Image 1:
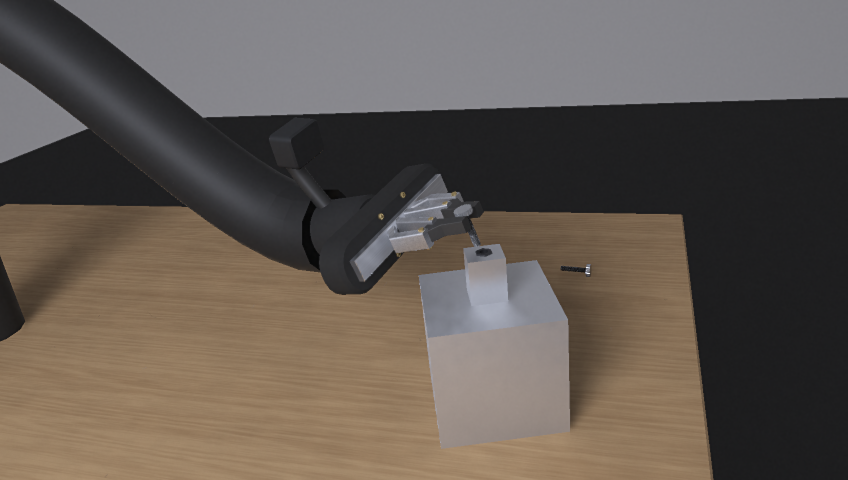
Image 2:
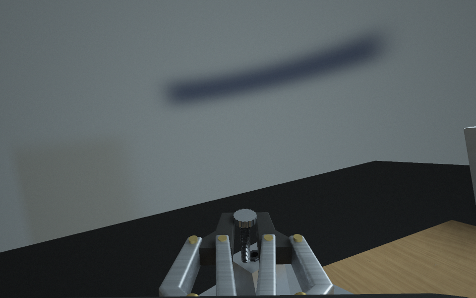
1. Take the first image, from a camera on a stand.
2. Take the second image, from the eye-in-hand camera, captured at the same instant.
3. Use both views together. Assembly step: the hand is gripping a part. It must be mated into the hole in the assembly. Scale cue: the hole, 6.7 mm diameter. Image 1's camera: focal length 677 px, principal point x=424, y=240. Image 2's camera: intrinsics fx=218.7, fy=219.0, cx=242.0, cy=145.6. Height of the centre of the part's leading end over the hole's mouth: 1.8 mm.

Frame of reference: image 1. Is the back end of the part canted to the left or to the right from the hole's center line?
Left
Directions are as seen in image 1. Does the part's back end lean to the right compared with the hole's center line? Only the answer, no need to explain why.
No
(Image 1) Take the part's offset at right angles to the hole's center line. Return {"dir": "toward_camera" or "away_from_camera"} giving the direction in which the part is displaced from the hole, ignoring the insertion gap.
{"dir": "away_from_camera"}
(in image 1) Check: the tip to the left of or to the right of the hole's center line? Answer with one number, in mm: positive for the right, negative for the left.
-4.5
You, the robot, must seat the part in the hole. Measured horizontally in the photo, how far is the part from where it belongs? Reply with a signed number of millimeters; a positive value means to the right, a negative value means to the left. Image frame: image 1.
-4.5 mm
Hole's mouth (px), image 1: x=483, y=251
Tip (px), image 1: x=477, y=245
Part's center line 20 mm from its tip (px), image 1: x=468, y=223
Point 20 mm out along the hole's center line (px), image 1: x=482, y=227
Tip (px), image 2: x=245, y=259
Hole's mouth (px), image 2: x=253, y=254
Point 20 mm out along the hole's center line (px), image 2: x=248, y=226
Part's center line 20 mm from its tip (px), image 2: x=245, y=233
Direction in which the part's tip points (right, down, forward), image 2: [0.02, 0.97, 0.25]
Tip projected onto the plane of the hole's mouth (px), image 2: x=246, y=262
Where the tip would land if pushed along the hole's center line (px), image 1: x=477, y=247
